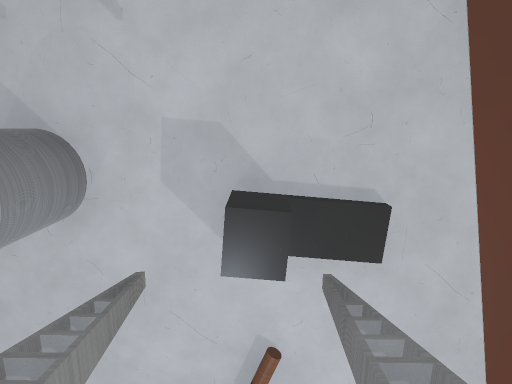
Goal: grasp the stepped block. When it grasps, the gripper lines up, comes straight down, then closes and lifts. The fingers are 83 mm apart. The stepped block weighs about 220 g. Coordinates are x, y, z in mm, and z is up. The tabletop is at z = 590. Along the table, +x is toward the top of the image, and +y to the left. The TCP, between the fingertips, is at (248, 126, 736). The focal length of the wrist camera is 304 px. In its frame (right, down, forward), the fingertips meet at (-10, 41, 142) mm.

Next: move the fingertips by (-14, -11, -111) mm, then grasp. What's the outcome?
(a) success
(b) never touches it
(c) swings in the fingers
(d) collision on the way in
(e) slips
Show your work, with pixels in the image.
Open fingertips: (207, 230) and (306, 231)
Their height above the table: 35 mm
Way in: clear.
The fingers overlap it by 28 mm from their tips.
Width at the pads: 50 mm
Once gripped, the pads press on it about 5° from head-on.
Weight: about 220 g
Center of mass: (280, 230), 21 mm horizontally from the middle of where it's gripped
The pads can hold that.
Answer: a

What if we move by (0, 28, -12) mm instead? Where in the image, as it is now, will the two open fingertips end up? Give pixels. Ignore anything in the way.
(97, 267) and (261, 269)

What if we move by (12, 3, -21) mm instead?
(152, 239) and (309, 241)

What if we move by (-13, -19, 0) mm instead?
(187, 303) and (361, 305)

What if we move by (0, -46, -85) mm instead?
(248, 223) and (360, 224)

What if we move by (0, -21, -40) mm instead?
(204, 246) and (343, 248)

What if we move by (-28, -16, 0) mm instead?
(181, 332) and (351, 334)

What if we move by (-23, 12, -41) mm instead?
(153, 281) and (288, 283)

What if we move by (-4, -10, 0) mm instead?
(166, 286) and (343, 288)
